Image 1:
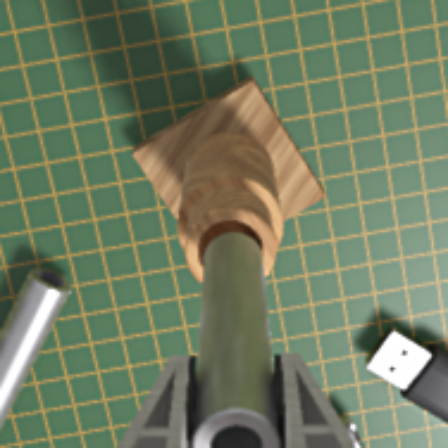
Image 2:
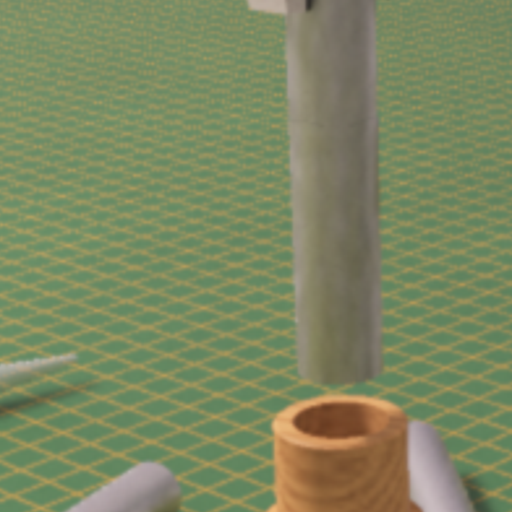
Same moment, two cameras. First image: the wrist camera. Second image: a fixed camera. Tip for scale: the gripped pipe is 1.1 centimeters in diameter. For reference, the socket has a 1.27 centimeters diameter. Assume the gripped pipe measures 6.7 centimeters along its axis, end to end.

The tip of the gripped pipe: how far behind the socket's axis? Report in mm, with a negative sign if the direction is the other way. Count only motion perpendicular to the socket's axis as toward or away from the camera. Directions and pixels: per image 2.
-1
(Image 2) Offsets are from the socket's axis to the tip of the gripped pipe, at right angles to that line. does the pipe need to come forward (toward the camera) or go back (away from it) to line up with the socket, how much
back, 1 mm
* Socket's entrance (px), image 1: (230, 251)
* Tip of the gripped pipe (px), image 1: (233, 260)
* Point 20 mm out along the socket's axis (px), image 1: (231, 291)
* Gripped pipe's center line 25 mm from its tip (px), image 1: (234, 315)
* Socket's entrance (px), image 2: (341, 419)
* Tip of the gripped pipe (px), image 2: (340, 369)
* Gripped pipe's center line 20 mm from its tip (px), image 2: (336, 222)
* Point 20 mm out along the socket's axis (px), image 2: (336, 275)
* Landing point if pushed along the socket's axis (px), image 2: (342, 422)
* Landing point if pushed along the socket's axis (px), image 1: (233, 246)
